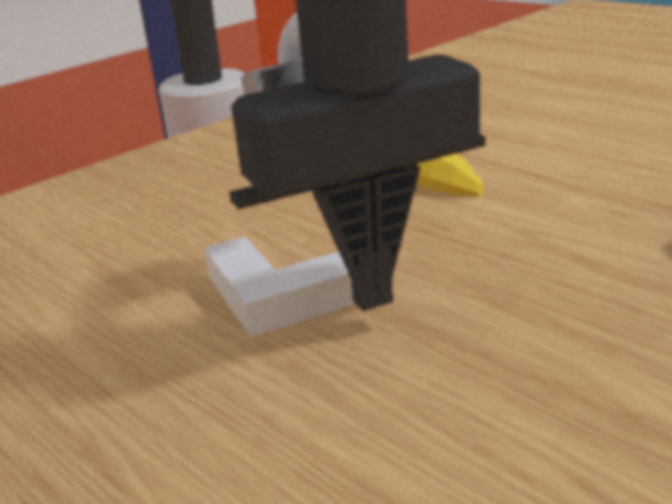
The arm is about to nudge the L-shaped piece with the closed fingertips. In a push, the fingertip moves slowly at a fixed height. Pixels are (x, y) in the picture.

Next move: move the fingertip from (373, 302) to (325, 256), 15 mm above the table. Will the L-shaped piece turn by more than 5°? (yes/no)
yes
